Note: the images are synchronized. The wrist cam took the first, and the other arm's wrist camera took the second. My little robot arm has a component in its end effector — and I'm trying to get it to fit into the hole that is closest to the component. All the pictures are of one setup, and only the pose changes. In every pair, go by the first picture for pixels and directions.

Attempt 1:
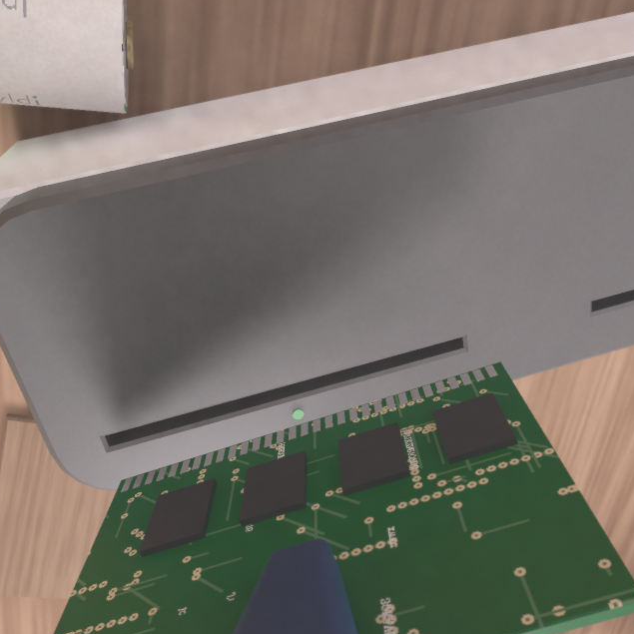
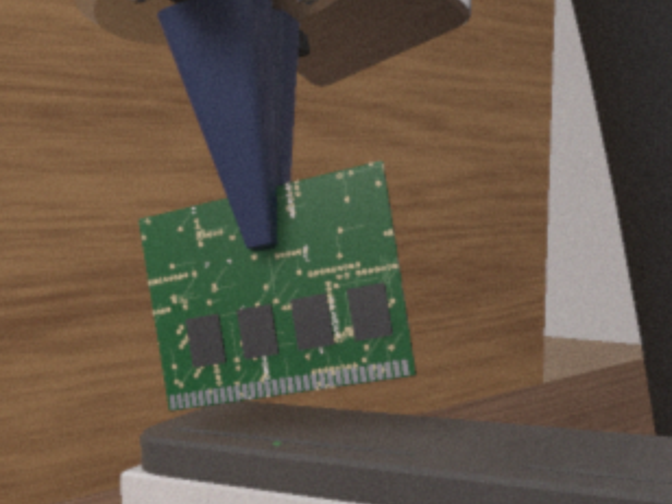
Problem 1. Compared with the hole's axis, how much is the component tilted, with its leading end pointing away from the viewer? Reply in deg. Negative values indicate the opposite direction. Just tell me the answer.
+6
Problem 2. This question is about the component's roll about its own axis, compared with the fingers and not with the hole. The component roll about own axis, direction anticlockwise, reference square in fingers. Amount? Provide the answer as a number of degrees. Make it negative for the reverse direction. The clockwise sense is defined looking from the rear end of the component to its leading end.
-1
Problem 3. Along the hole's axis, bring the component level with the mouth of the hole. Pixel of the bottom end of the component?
[294, 391]
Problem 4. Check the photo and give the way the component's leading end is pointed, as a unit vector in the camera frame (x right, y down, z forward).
[-0.04, -0.40, 0.91]

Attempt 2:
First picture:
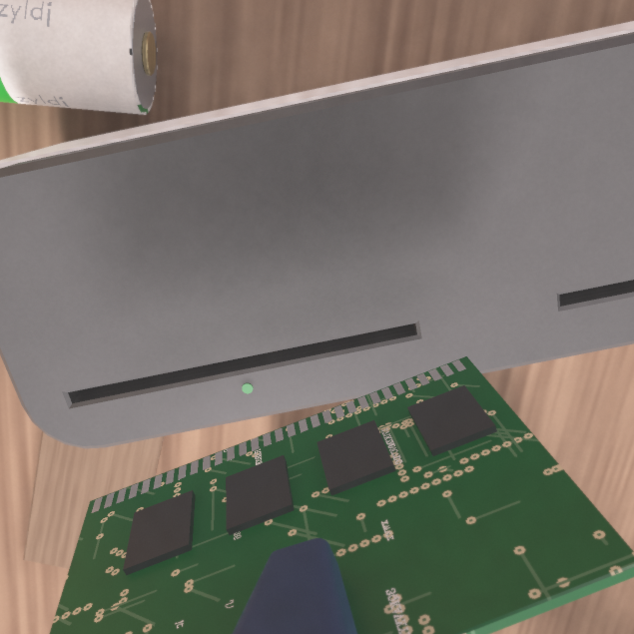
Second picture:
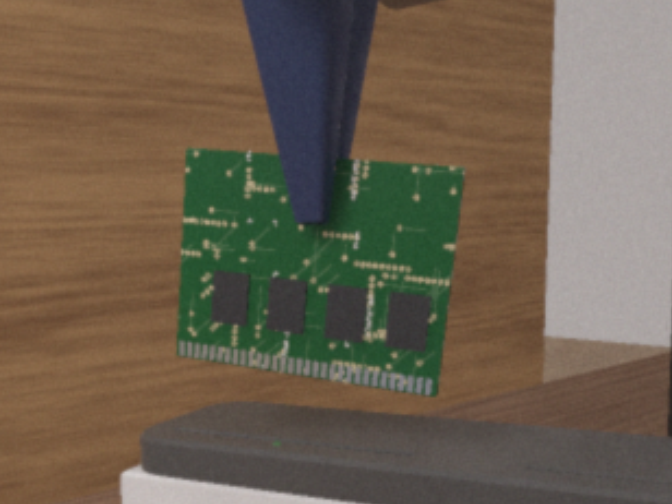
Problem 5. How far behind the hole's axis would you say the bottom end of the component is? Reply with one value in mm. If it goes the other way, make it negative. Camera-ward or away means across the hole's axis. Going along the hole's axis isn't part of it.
+2.4
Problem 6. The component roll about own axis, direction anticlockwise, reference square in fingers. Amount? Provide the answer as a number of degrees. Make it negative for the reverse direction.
0
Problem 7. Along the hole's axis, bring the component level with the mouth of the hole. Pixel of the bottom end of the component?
[285, 384]
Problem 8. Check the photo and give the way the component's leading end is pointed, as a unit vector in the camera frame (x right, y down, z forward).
[-0.16, -0.38, 0.91]

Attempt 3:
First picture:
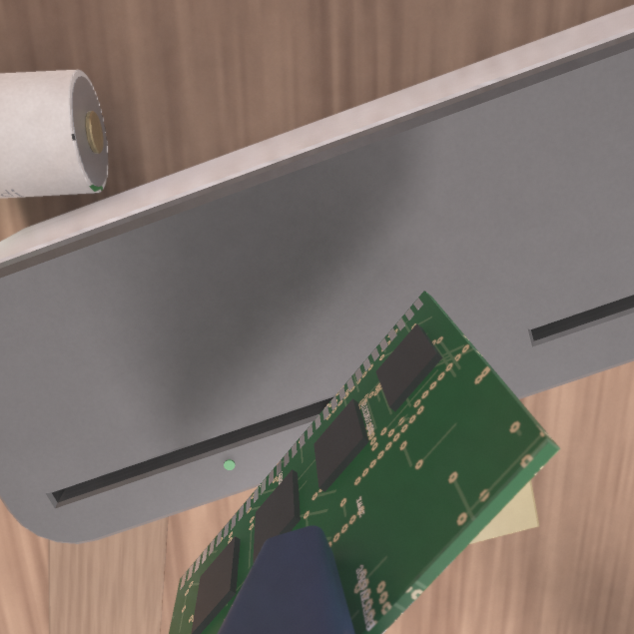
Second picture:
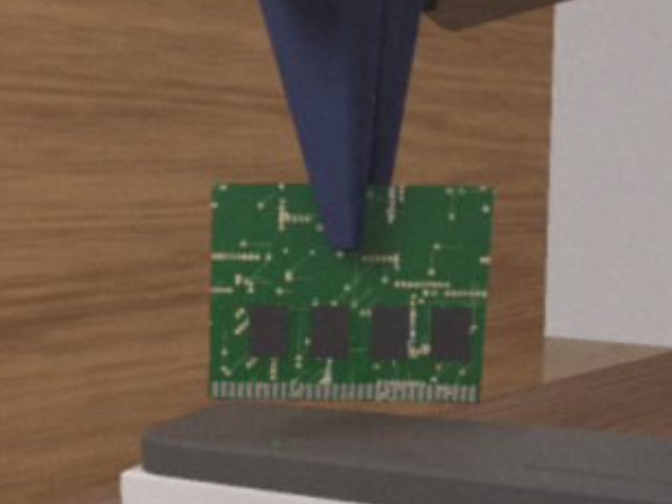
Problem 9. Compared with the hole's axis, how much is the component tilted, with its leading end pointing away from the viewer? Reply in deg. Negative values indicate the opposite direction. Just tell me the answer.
+2
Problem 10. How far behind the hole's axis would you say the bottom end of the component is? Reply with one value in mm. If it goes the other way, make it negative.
-7.3
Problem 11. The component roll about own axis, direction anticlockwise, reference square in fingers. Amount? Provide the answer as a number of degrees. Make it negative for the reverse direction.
+32
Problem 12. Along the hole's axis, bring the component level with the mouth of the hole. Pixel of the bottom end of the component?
[298, 413]
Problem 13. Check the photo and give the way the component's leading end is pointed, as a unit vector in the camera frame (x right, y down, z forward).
[-0.09, -0.33, 0.94]

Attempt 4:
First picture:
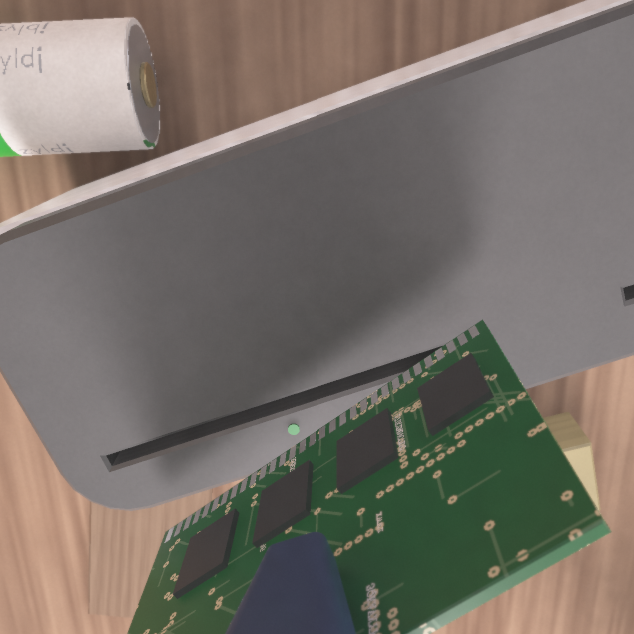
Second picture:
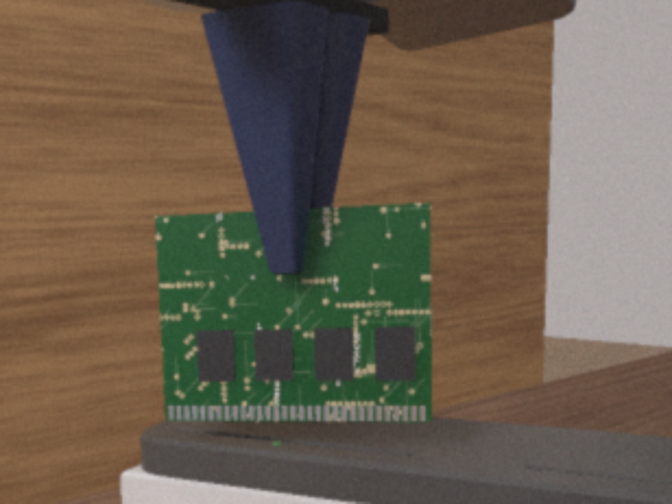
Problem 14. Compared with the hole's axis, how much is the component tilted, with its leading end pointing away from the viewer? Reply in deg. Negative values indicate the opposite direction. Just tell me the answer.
0
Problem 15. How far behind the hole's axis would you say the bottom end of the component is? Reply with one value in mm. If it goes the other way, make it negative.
+1.9
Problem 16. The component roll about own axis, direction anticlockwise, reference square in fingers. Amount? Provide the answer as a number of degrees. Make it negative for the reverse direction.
+18
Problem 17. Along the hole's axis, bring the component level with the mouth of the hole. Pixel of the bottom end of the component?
[317, 417]
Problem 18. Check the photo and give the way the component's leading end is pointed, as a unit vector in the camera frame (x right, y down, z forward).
[-0.01, -0.37, 0.93]
